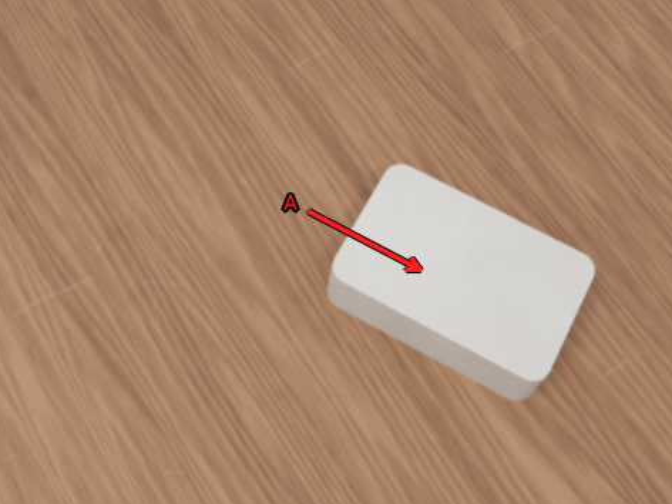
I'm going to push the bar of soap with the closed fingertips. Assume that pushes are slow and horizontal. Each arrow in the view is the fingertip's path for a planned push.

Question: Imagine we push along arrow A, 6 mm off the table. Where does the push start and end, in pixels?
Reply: From (309, 211) to (419, 269)

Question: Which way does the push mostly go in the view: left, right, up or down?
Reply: right

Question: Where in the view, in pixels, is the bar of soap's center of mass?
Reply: (457, 280)

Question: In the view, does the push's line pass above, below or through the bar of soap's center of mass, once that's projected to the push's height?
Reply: Through it

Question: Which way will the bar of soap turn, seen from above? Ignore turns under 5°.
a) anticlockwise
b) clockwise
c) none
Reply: c
